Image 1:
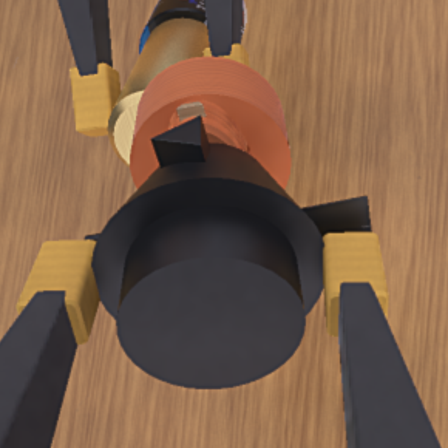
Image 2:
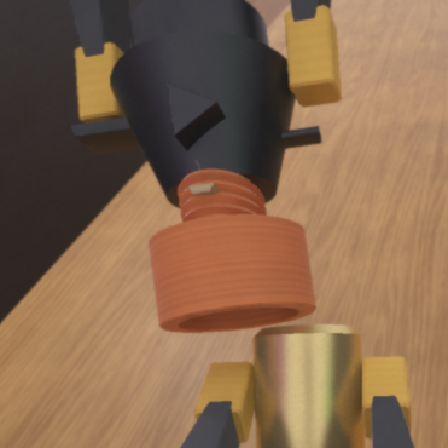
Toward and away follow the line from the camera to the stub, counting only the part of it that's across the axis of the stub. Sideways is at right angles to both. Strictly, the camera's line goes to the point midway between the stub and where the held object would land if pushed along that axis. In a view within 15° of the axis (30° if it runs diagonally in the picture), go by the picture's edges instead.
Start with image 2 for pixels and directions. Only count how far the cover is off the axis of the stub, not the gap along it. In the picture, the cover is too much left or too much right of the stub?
Too much left

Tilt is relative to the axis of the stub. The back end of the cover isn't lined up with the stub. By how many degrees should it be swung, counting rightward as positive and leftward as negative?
+6°

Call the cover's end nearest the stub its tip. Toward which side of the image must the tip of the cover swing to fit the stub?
Left

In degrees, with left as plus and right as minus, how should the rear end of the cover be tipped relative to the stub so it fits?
-6°

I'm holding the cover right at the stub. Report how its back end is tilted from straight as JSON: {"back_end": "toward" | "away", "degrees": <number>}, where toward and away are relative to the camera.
{"back_end": "away", "degrees": 3}

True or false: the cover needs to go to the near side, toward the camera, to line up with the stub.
False

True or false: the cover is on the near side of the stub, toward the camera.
True

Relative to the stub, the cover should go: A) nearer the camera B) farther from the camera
B
